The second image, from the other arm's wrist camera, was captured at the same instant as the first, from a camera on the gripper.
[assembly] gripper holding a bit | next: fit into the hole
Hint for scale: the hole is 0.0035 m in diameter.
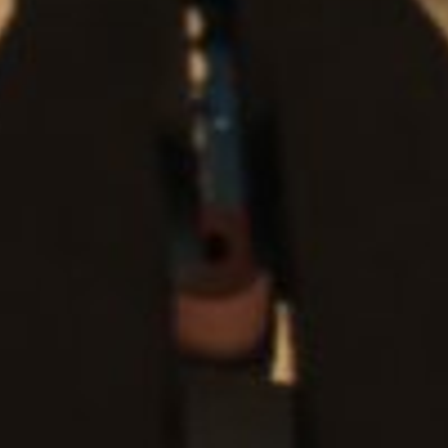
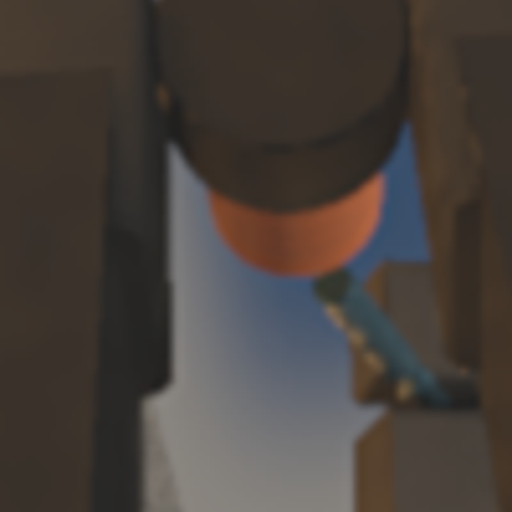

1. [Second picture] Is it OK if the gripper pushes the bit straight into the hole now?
Not yet. Tilt the bit's rear end 12° left and 2° toward the camera, pivoting on its leading end. Move the bit 0.0023 m left and 0.0011 m away from the camera. Then guide it straight in.

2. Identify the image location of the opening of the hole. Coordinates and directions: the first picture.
(211, 248)

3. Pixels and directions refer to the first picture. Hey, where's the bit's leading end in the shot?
(225, 194)

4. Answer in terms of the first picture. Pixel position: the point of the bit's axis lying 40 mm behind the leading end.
(209, 24)

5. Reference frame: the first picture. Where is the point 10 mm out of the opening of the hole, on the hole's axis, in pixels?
(212, 197)

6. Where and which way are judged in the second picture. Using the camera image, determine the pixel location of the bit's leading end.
(333, 284)

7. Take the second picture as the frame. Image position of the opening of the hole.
(294, 195)

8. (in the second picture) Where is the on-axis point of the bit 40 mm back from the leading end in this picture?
(432, 405)

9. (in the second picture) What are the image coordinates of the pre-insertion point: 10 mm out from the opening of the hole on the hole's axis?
(299, 249)

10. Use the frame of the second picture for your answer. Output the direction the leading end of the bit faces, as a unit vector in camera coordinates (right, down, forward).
[-0.26, -0.40, -0.88]

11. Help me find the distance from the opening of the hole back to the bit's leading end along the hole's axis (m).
0.0147 m

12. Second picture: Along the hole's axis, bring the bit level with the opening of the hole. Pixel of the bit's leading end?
(330, 209)

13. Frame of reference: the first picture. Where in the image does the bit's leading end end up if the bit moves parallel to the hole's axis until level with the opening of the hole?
(223, 270)
